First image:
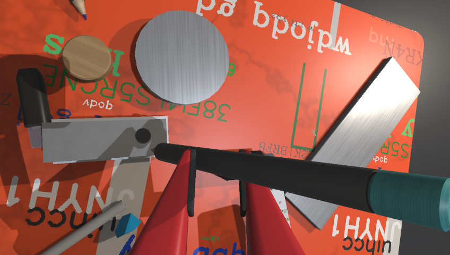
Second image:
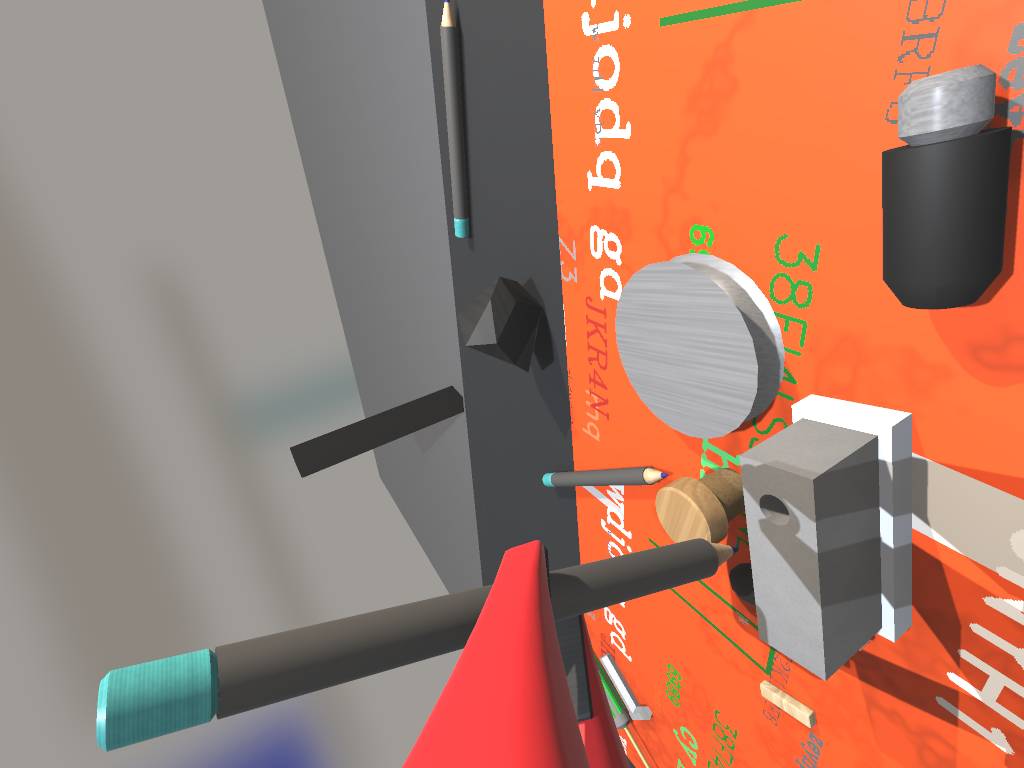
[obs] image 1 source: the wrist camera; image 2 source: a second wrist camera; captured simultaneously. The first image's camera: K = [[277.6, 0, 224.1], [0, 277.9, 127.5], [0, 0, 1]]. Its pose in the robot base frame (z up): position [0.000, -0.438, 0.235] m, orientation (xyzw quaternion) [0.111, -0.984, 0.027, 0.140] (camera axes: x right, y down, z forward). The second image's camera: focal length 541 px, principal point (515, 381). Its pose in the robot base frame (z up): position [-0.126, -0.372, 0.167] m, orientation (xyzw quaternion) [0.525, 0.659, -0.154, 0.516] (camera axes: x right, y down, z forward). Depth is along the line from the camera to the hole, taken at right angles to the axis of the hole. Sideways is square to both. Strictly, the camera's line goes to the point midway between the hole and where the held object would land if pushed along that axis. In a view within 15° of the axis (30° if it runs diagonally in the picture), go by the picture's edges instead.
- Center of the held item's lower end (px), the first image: (152, 149)
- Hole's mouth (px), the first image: (142, 135)
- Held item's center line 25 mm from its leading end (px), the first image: (171, 153)
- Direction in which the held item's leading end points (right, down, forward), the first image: [-0.61, -0.01, 0.79]
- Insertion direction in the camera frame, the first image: [-0.28, 0.02, 0.96]
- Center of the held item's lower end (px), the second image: (736, 548)
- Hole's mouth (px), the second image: (774, 509)
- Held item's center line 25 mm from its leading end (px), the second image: (673, 565)
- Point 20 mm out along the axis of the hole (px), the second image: (730, 540)
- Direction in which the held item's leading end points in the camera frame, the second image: [0.84, 0.01, 0.54]
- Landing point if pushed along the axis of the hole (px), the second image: (797, 506)
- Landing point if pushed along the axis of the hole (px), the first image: (150, 147)

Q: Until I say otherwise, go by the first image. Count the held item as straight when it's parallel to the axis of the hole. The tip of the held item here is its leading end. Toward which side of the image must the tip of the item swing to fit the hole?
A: Right

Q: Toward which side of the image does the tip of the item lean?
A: Left

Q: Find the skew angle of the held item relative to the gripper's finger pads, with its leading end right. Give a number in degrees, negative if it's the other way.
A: -35.9

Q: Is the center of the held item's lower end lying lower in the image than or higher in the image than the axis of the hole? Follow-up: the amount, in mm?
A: 7.9 mm lower

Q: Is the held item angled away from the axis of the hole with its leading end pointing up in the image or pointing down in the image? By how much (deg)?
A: 1.7° up

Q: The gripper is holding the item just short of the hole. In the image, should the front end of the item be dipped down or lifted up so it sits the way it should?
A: down
